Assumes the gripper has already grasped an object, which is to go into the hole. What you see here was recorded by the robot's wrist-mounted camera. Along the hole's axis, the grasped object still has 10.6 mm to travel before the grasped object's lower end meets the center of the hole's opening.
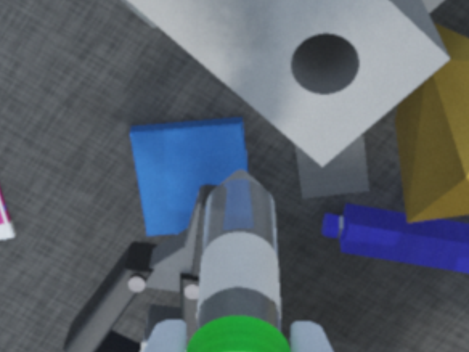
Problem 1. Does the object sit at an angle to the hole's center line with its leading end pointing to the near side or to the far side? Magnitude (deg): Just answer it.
3.3° to the far side
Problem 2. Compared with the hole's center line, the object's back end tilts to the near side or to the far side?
Near side
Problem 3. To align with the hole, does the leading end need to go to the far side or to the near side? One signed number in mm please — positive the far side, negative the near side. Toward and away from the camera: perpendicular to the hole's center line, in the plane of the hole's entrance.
-21
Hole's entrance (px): (325, 64)
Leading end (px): (240, 176)
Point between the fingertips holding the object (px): (238, 333)
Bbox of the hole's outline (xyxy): [291, 33, 359, 94]
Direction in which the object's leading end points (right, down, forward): [0.01, -0.32, 0.95]
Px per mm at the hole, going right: 4.4
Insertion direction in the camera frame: [0.01, -0.37, 0.93]
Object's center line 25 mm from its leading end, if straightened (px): (240, 249)
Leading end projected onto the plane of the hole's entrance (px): (240, 150)
